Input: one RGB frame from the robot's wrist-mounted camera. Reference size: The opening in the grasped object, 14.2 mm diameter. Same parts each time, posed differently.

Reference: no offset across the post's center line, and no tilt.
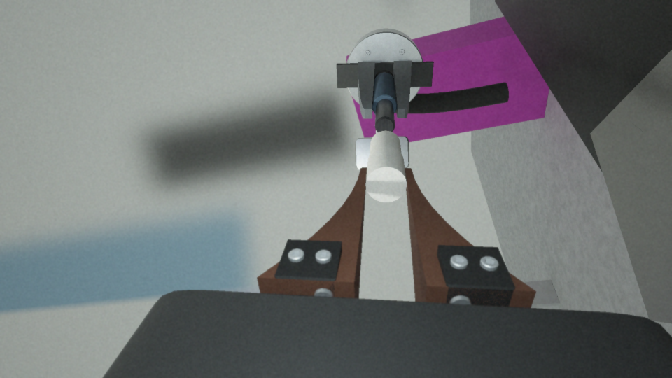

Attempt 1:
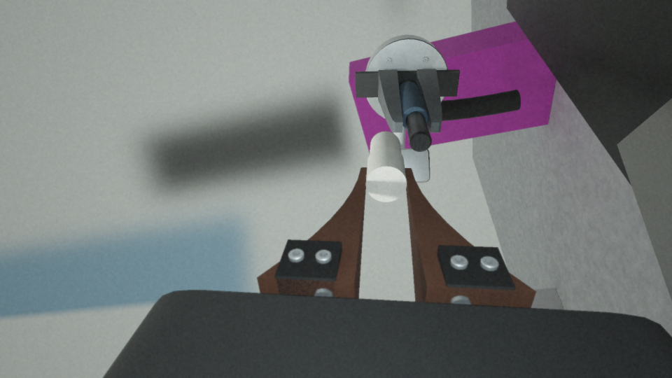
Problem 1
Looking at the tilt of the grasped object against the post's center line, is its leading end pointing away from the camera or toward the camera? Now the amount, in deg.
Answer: 0°
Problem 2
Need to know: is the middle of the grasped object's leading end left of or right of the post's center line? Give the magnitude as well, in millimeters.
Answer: Left, 20.6 mm
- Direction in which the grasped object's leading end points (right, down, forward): [0.11, -0.49, 0.87]

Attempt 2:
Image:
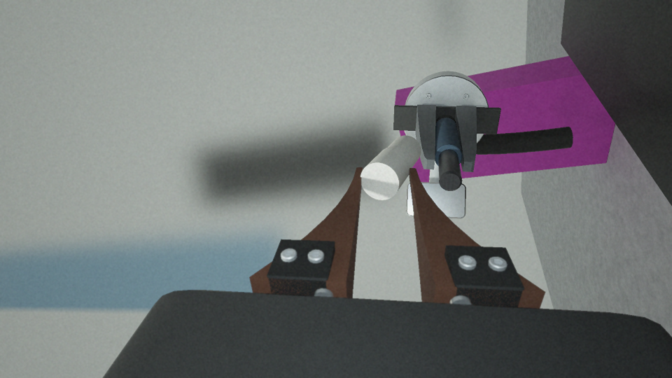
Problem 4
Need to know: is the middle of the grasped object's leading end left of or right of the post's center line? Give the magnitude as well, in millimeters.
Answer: Left, 25.9 mm
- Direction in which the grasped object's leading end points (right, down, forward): [0.42, -0.40, 0.81]

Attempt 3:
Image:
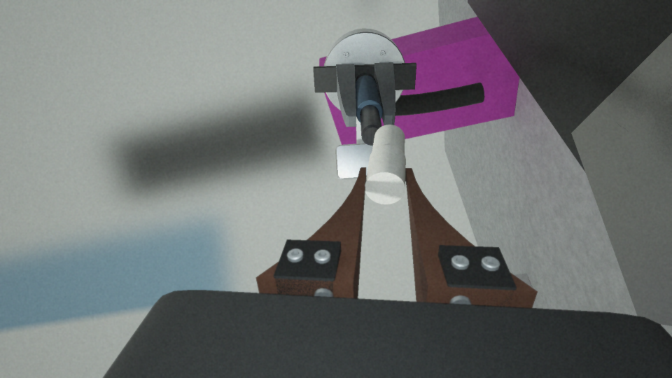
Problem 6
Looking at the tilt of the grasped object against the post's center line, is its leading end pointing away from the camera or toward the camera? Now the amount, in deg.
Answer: Toward, 6°
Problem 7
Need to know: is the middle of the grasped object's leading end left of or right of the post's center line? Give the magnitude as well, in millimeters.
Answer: Right, 9.5 mm
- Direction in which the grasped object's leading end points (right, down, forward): [0.16, -0.61, 0.78]

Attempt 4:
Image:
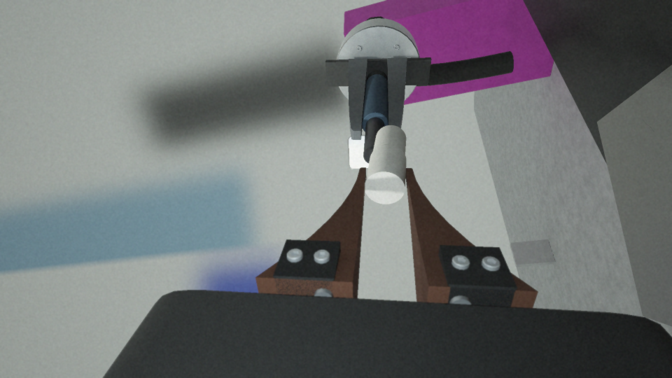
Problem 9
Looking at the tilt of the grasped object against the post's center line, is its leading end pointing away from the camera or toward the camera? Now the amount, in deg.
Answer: 0°
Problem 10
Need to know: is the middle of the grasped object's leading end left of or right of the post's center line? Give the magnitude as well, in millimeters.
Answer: Right, 10.0 mm
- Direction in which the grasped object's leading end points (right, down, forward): [0.18, -0.60, 0.78]

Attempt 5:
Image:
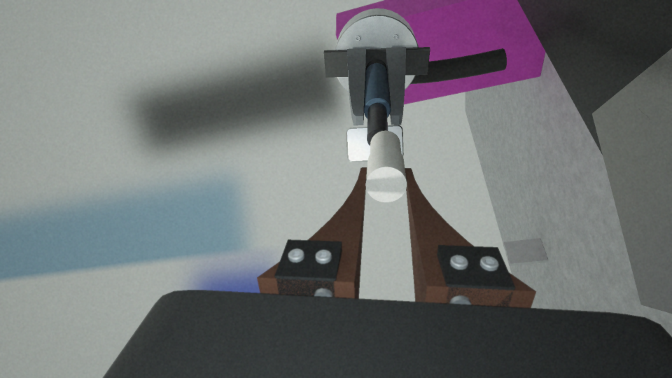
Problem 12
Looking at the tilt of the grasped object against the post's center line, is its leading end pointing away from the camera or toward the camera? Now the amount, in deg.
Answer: Away, 6°
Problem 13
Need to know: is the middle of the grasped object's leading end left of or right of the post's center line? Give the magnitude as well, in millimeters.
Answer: Right, 4.3 mm
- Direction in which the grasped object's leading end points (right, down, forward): [0.11, -0.50, 0.86]
